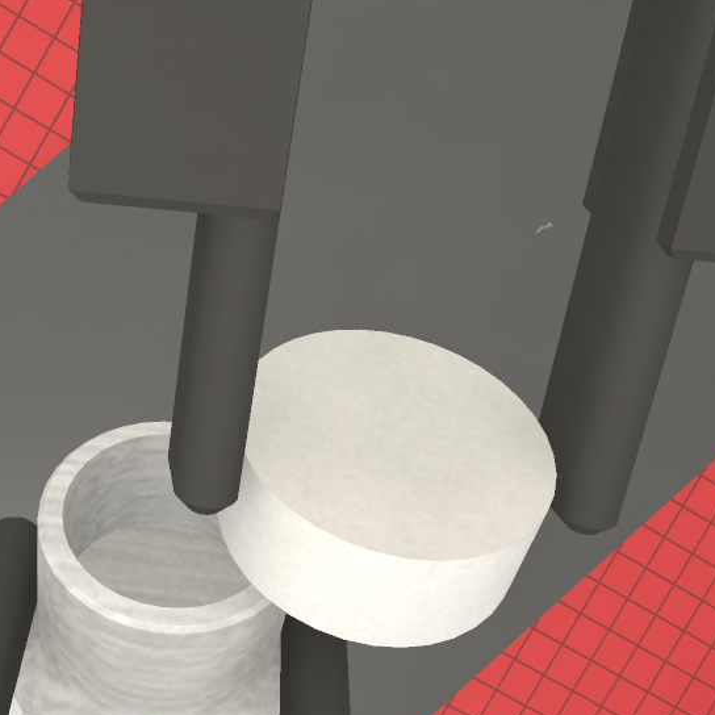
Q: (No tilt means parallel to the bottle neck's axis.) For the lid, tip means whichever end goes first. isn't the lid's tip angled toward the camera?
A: yes
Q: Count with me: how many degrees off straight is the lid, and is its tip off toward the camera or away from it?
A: 2 degrees, toward the camera.
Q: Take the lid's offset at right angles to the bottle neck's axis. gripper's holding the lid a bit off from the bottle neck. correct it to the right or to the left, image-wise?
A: to the left
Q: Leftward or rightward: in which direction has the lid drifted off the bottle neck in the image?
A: Rightward
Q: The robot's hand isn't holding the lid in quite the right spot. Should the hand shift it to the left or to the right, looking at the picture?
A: It should shift it to the left.
